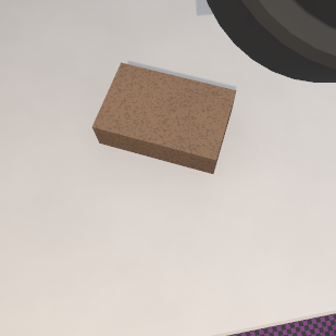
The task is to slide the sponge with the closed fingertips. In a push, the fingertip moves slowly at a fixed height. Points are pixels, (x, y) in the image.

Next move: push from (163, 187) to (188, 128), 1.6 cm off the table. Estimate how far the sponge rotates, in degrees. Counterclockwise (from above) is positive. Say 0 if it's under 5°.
24
